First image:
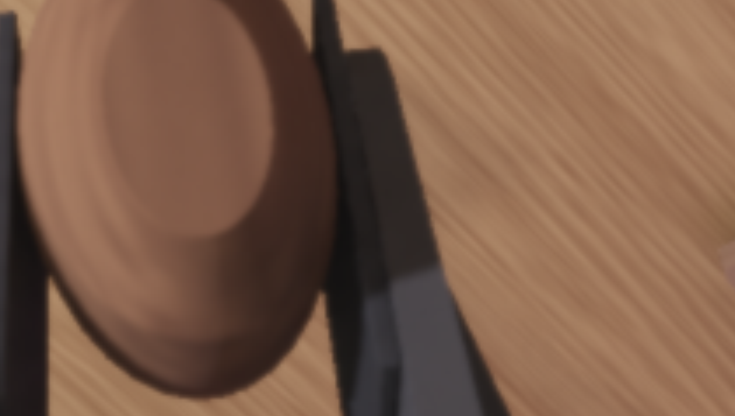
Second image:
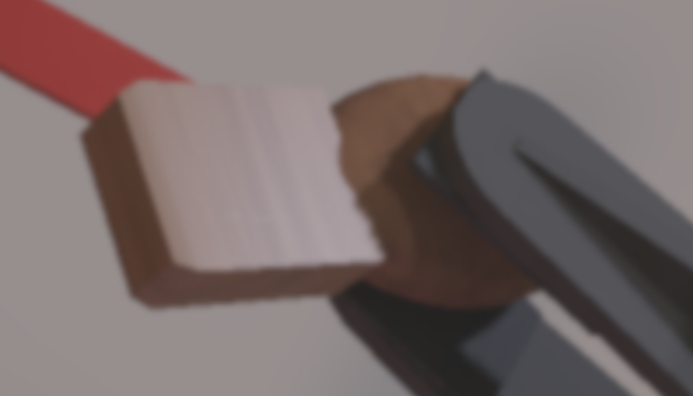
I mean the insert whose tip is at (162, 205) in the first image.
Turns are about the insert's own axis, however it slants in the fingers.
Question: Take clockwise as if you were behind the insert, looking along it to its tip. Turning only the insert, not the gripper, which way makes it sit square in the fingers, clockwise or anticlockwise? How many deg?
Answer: Clockwise, 6°
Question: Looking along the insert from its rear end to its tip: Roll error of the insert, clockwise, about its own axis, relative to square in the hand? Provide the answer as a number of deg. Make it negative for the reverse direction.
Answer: -6
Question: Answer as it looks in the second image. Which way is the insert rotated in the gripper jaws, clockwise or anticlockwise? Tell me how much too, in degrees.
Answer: Clockwise, 6°
